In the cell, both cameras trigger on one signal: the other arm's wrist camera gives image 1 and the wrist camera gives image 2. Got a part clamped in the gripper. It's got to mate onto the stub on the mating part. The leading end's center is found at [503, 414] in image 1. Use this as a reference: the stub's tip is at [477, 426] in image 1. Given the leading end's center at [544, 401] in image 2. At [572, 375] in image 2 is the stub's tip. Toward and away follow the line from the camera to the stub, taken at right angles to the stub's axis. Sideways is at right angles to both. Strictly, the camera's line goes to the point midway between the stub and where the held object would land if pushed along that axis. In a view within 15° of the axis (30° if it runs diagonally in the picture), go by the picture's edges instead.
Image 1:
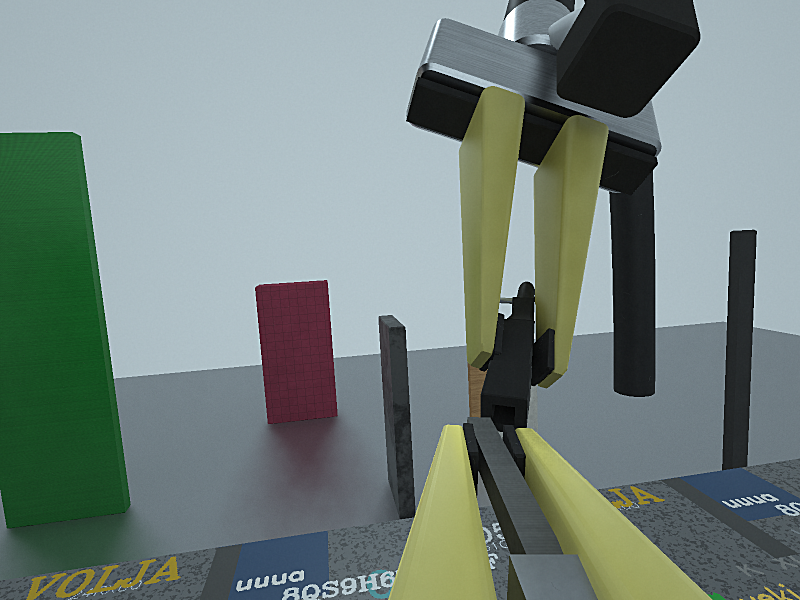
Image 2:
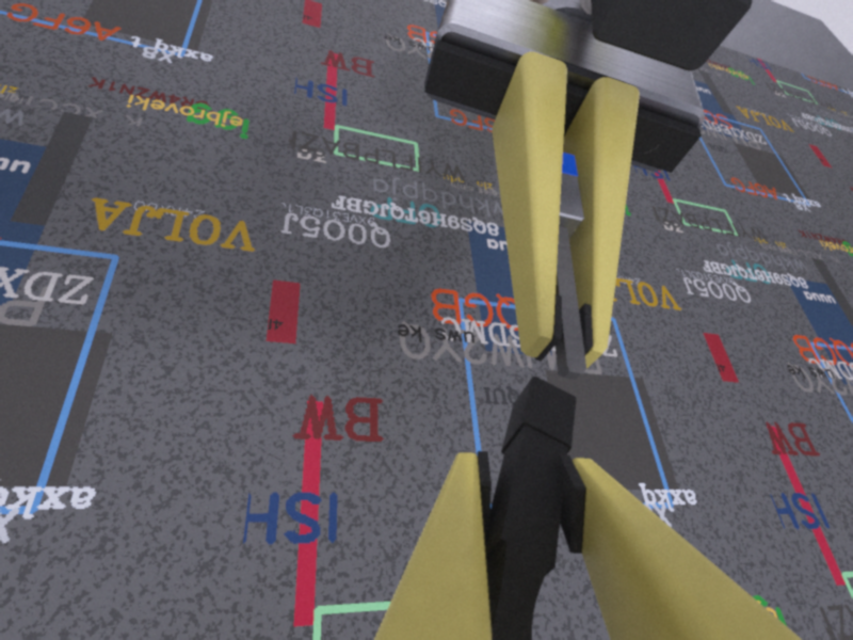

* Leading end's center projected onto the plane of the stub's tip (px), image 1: [511, 428]
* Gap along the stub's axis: 8.4 mm
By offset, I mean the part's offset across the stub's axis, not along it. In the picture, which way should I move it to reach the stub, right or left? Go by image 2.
right
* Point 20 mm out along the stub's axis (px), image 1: [463, 397]
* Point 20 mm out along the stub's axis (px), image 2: [581, 451]
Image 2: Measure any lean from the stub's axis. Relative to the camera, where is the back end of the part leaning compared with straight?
Toward the camera
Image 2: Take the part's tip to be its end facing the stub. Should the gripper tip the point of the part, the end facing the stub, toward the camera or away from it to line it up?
Toward the camera
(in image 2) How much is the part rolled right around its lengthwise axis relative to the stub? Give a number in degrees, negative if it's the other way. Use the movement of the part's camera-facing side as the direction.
3
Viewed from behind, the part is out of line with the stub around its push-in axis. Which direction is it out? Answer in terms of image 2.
Clockwise
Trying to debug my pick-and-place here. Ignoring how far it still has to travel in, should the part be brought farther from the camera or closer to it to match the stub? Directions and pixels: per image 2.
Farther
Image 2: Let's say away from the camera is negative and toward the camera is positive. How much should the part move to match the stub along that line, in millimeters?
-3.5 mm
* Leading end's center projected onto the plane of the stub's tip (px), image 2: [541, 371]
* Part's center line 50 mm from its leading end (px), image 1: [520, 325]
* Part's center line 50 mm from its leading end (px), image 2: [508, 597]
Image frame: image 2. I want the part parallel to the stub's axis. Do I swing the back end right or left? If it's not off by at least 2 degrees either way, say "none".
Right
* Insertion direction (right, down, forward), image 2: [0.07, -0.82, 0.57]
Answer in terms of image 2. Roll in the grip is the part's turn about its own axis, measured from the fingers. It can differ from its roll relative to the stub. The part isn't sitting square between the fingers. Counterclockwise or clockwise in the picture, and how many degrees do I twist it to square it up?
Counterclockwise, 22°
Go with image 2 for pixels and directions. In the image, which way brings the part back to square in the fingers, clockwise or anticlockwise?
anticlockwise
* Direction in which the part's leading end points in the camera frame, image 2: [0.31, -0.51, 0.80]
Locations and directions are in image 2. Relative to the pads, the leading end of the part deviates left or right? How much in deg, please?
Right, 13 degrees
